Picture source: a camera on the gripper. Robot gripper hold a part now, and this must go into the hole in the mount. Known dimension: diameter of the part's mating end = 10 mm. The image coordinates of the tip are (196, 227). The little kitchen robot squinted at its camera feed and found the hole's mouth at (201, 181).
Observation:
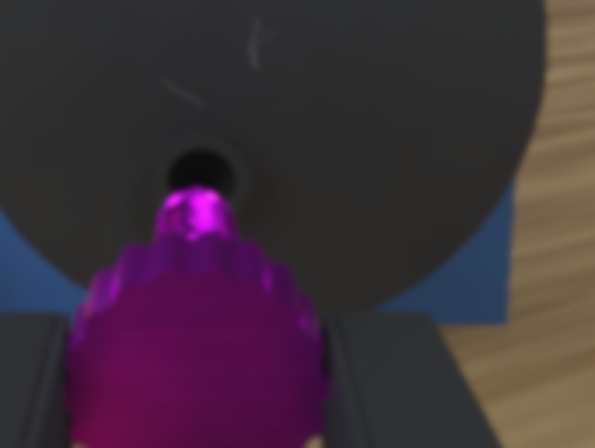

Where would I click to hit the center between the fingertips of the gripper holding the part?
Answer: (196, 386)

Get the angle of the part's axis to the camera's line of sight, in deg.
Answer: 24

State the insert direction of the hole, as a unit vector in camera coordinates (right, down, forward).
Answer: [0.00, -0.18, 0.98]

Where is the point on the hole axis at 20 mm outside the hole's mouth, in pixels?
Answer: (201, 238)

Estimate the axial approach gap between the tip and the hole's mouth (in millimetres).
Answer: 28.7

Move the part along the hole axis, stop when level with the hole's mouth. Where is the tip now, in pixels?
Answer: (197, 146)

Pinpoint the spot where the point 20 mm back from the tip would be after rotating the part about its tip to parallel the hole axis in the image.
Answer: (195, 308)

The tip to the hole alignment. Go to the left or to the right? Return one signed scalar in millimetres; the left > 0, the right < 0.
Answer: -0.6

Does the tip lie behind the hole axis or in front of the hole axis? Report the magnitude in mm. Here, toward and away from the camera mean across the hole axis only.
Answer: 5.5 mm in front
